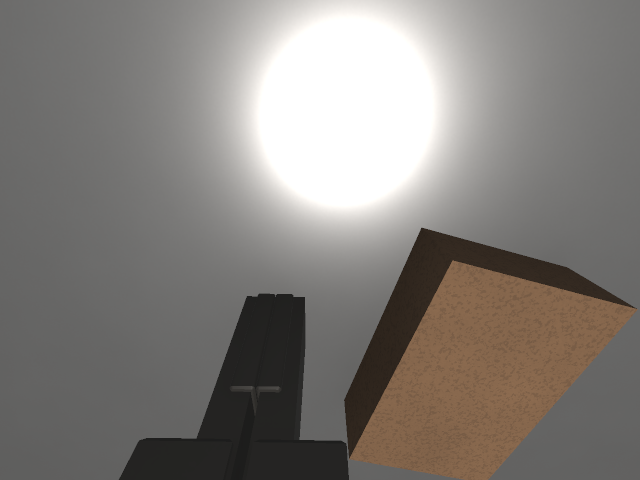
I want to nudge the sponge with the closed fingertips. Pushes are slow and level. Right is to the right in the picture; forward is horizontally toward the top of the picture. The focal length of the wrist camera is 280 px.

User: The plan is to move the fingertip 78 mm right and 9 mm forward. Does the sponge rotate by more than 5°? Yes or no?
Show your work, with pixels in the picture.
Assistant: The push goes from [277, 320] to [491, 300].
In the picture, it goes mostly right.
The center of mass is at [455, 365].
The push's line passes above the center of mass.
Pushing right, above the center of mass, turns it clockwise.
Answer: Yes

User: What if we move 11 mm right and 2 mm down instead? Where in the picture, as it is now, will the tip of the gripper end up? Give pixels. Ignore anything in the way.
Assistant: [306, 316]
